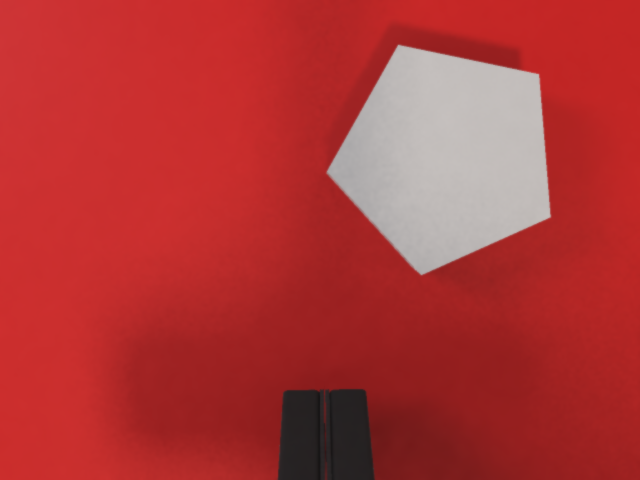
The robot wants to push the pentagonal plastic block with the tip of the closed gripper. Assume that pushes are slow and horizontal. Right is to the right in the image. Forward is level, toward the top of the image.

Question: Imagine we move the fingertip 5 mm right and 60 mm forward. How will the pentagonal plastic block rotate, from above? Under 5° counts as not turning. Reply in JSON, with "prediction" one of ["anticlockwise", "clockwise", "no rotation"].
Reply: {"prediction": "clockwise"}

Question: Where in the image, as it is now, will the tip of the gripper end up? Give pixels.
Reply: [348, 169]
